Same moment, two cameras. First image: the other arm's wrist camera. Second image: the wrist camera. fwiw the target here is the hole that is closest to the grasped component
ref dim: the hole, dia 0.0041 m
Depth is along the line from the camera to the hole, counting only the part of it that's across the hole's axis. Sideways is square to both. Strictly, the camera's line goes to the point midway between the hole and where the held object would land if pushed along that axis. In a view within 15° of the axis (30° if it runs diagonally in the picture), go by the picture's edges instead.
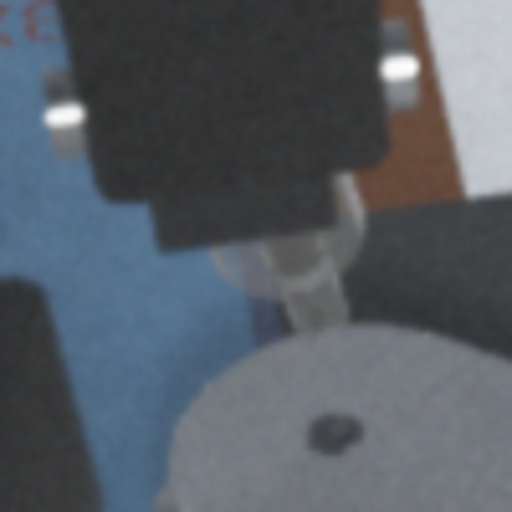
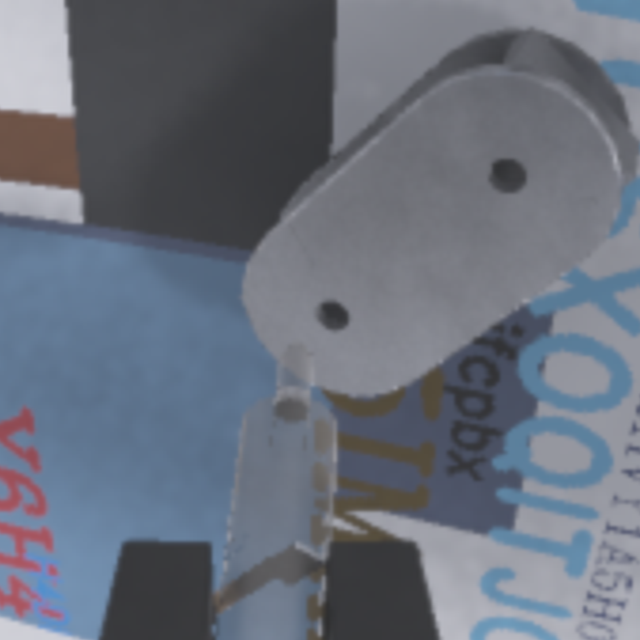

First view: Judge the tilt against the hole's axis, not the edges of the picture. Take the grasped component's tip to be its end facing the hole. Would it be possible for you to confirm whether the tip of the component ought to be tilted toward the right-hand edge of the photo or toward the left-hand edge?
It ought to be tilted toward the left-hand edge.
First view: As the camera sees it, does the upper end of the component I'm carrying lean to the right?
No
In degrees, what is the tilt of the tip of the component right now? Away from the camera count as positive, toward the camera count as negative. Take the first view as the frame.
+14°
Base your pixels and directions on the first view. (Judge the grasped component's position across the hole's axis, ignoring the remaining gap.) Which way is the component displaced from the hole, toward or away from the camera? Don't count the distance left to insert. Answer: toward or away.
away
